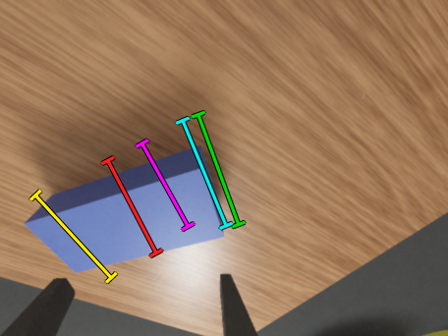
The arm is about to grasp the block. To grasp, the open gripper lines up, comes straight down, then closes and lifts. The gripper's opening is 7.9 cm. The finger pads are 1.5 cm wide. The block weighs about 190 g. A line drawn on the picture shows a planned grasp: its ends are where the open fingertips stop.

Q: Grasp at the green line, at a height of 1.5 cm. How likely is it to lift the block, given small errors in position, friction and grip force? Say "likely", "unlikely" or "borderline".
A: unlikely
